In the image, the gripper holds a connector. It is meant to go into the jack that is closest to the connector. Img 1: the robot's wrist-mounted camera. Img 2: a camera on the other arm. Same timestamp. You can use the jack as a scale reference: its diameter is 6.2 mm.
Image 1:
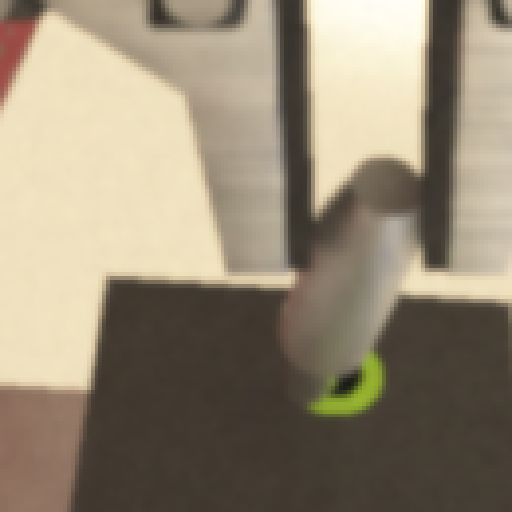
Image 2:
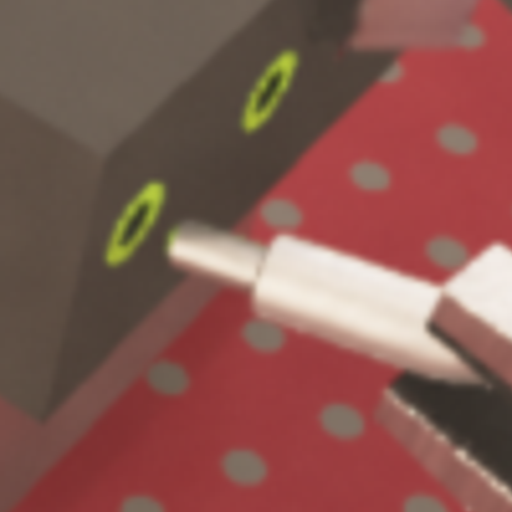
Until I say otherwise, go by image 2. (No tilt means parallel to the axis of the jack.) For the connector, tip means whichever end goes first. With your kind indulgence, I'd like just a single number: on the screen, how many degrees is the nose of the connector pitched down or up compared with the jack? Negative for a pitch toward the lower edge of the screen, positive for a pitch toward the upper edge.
-12°

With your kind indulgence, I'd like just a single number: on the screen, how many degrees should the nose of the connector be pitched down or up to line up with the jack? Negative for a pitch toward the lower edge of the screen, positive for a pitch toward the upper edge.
+12°

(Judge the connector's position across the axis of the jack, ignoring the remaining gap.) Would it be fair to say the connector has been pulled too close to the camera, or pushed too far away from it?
pushed
